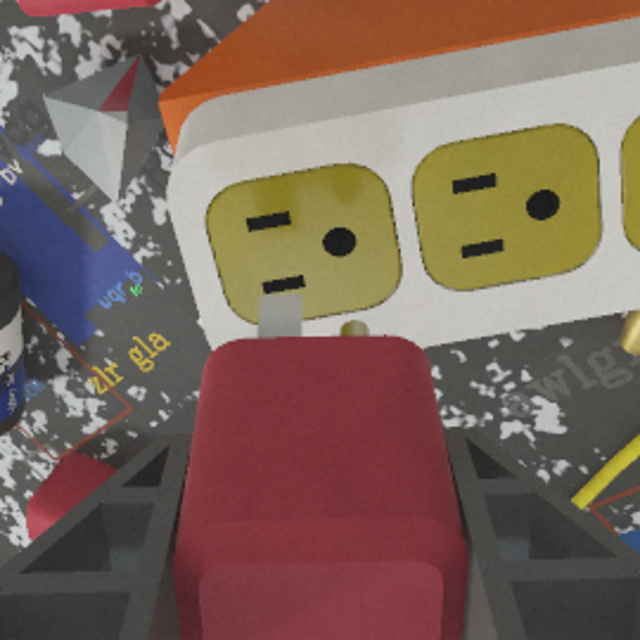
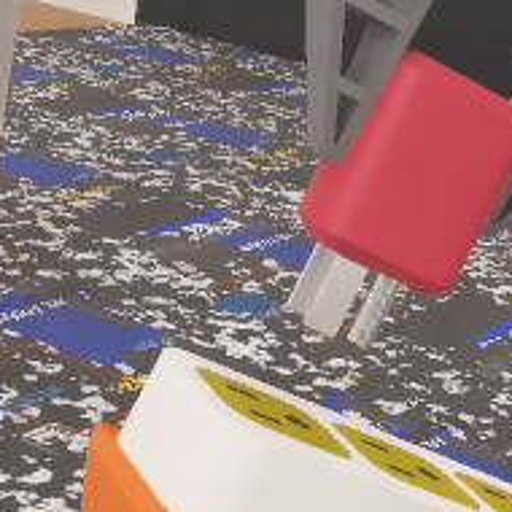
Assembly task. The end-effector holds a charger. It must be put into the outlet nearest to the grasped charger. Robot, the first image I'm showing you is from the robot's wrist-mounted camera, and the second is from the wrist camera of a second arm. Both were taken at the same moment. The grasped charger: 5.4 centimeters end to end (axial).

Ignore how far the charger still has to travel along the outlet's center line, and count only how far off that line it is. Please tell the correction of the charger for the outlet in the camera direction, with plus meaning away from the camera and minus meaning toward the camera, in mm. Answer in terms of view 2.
+3.0 mm

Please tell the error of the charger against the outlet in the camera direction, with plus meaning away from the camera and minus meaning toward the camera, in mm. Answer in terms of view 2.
-3.0 mm

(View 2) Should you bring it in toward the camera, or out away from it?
Out away from it

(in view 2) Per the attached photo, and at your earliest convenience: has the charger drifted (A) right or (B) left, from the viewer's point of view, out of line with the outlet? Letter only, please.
A

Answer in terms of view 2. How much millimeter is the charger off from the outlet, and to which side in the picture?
2.3 mm to the right

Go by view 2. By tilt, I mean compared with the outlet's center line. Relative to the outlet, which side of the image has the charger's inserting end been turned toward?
Right

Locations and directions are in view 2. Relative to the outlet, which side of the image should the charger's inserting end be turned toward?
Left

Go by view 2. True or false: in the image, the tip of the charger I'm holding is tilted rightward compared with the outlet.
True
